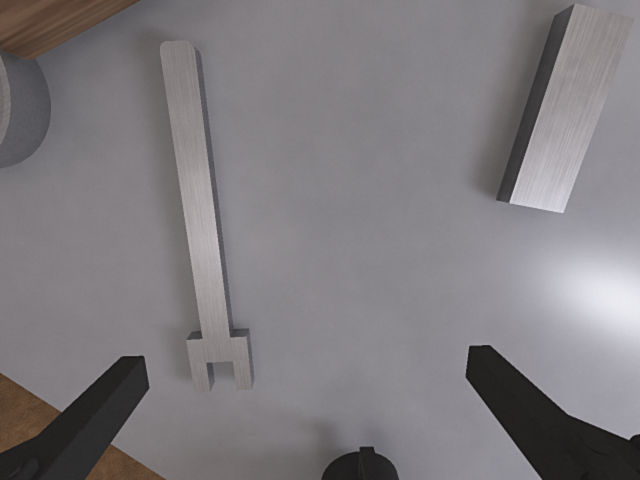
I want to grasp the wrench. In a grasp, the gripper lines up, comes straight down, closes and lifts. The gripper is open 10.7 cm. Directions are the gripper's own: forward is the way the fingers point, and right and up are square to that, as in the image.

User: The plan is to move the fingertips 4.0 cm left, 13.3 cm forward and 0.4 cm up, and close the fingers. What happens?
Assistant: It's held firmly, and lifts cleanly.
